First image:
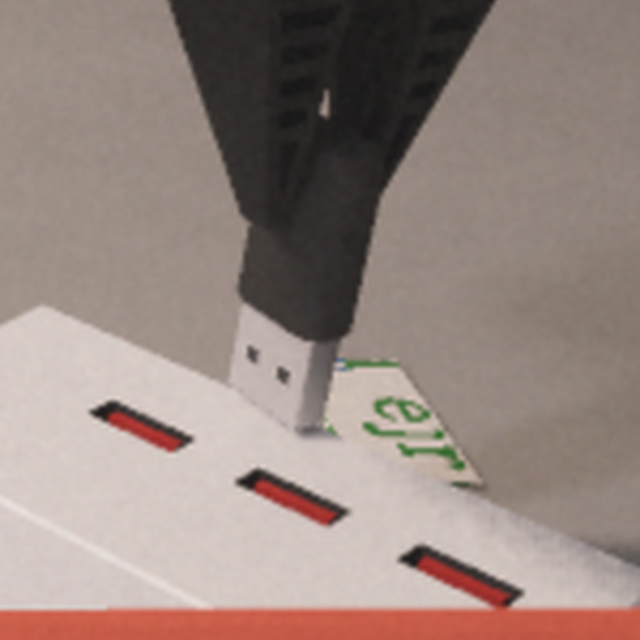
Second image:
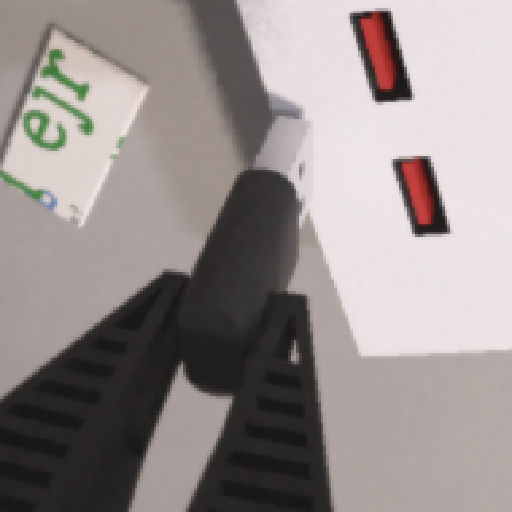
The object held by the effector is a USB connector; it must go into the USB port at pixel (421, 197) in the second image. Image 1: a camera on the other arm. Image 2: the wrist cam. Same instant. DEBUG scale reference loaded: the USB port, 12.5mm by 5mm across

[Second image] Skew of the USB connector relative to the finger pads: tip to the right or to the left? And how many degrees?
0°

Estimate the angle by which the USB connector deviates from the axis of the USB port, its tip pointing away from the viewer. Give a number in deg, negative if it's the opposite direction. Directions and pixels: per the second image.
1

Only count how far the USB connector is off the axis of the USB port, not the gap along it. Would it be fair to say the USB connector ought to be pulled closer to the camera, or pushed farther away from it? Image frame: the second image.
pushed

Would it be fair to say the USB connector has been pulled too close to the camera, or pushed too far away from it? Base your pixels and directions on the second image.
pulled

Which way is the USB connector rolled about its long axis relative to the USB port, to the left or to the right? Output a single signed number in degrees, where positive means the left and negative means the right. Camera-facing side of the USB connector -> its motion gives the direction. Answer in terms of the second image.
-16

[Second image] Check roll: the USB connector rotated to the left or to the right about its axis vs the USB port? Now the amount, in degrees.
16° right

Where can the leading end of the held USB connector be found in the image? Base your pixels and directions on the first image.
[274, 403]

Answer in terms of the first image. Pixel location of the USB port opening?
[141, 426]

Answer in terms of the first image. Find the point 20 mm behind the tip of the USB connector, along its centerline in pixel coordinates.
[305, 250]

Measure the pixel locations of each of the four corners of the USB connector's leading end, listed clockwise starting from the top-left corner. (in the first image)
[226, 383], [256, 375], [324, 423], [293, 431]

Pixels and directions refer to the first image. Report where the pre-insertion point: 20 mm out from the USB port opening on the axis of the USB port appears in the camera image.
[161, 272]

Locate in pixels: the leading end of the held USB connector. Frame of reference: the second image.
[294, 157]

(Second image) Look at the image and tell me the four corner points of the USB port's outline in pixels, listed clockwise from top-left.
[390, 158], [430, 155], [452, 234], [413, 237]

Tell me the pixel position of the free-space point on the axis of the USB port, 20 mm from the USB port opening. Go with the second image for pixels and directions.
[393, 310]

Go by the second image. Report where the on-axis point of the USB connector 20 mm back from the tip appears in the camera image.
[249, 263]

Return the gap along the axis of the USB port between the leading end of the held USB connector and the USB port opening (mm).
1

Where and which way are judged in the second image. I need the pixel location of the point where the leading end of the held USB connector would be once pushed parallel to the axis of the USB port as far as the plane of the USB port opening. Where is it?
[297, 150]

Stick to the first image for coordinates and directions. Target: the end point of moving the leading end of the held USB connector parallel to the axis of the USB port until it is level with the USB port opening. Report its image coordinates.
[273, 412]
